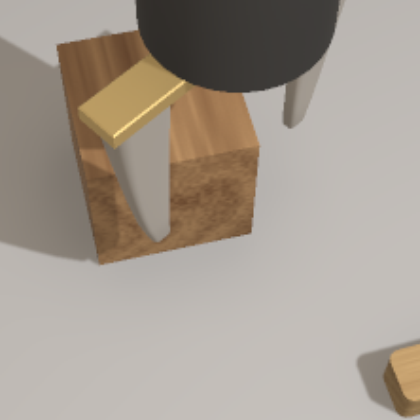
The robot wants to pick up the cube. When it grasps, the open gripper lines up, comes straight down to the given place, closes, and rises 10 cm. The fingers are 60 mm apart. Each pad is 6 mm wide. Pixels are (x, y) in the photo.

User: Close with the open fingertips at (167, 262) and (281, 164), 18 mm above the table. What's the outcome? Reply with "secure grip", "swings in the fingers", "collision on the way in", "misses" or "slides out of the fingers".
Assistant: slides out of the fingers
